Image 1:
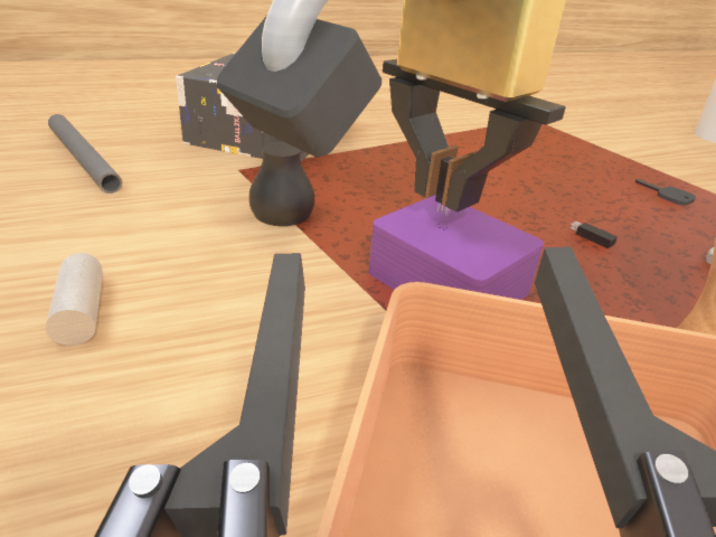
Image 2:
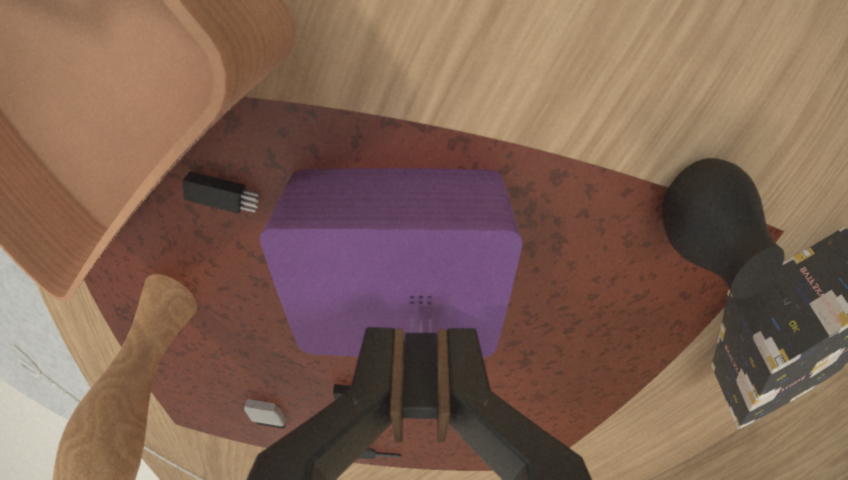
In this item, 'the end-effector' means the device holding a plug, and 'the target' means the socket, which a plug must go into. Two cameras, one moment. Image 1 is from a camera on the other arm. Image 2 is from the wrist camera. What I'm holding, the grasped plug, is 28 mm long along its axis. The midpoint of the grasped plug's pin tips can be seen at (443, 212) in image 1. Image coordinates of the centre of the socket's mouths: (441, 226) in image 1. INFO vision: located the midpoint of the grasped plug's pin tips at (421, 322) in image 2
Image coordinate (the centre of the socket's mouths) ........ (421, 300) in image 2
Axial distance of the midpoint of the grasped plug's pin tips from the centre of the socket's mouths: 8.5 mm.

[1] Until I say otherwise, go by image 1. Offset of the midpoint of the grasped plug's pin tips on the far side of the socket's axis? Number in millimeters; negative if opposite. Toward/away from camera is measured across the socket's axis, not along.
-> 0.0
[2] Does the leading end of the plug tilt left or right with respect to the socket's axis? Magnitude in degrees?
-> 0°
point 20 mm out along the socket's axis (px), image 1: (447, 192)
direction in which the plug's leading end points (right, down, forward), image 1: [-0.06, 0.83, 0.55]
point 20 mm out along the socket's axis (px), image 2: (420, 356)
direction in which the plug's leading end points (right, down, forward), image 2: [0.00, -0.63, 0.78]
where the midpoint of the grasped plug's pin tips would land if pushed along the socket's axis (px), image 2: (421, 300)
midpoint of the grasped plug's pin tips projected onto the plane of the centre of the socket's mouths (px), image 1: (441, 226)
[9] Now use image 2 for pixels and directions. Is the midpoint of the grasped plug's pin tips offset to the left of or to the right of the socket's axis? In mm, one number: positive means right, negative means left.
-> 0.0
